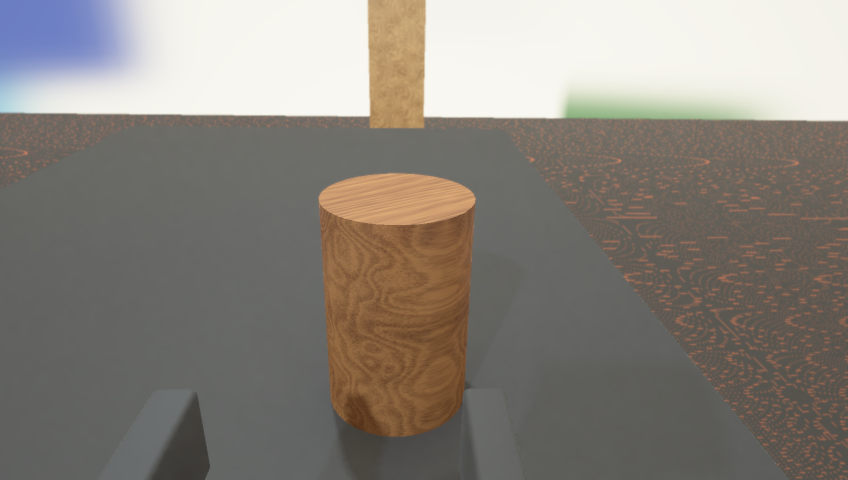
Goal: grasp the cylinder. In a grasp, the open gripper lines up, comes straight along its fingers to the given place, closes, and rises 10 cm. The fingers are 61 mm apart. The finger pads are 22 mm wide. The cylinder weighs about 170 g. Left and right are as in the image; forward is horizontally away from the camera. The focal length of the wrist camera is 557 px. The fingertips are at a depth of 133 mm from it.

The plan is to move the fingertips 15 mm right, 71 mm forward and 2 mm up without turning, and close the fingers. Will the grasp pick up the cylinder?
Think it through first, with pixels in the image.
Open fingertips: (318, 282) and (490, 282)
Their height above the table: 73 mm
Way in: clear.
Between the pads: nothing. They close 3 mm short of it.
Answer: No
